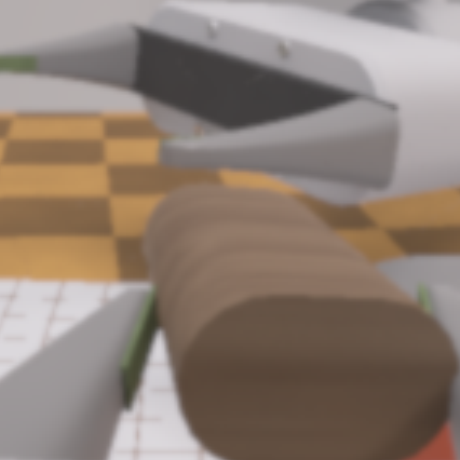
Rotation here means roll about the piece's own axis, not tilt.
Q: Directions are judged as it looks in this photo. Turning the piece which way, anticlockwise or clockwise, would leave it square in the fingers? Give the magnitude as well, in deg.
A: 7 deg anticlockwise

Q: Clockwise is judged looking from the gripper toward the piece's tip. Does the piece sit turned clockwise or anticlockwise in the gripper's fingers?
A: Clockwise

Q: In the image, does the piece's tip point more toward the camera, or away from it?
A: Away
